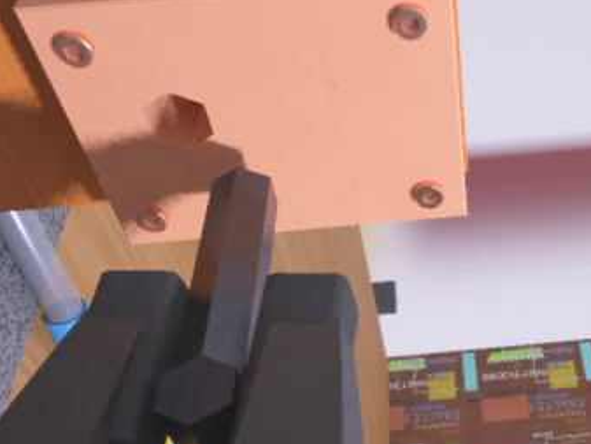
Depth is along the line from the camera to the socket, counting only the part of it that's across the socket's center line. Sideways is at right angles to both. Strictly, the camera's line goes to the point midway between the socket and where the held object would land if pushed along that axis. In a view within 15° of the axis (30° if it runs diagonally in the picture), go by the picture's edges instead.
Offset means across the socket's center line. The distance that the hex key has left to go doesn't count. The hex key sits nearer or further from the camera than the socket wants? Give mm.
Further, 4 mm.
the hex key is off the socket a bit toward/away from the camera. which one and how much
away, 4 mm
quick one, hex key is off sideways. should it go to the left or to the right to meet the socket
to the left
